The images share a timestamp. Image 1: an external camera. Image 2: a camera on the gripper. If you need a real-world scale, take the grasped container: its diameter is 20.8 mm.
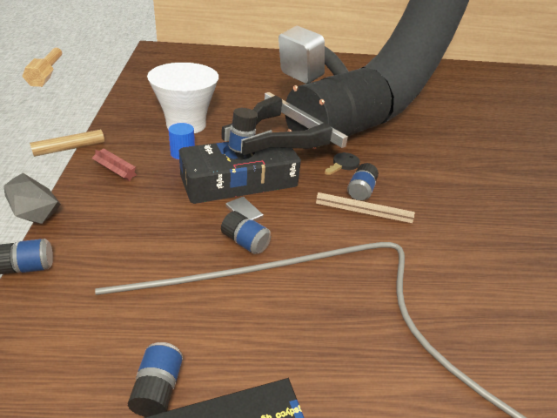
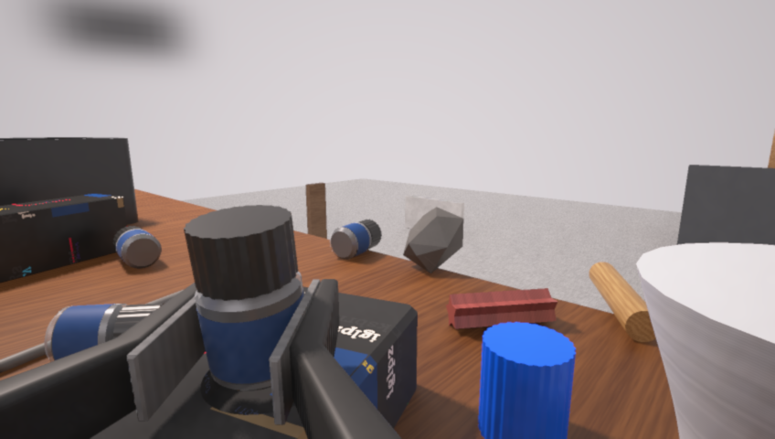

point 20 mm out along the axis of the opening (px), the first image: (239, 130)
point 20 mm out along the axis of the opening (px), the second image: (262, 287)
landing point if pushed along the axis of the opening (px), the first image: (240, 151)

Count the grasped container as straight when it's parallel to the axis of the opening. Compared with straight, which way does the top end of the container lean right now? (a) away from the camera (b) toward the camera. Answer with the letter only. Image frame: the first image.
a
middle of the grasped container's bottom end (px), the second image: (262, 363)
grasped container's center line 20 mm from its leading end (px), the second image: (249, 281)
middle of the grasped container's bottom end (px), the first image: (240, 148)
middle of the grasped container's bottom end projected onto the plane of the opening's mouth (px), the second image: (263, 374)
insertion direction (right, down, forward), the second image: [0.00, 0.98, 0.21]
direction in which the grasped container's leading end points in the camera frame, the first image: [-0.18, 0.80, 0.57]
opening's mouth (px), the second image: (268, 373)

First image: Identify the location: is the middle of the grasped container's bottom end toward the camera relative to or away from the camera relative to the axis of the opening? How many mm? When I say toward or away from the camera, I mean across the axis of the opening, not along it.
toward, 0.5 mm
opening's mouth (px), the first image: (239, 151)
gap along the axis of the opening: 2.6 mm
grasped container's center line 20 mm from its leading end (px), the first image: (243, 127)

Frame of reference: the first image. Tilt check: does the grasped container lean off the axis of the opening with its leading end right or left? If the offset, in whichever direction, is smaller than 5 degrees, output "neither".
left

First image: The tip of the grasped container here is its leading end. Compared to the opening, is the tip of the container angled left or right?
Left.
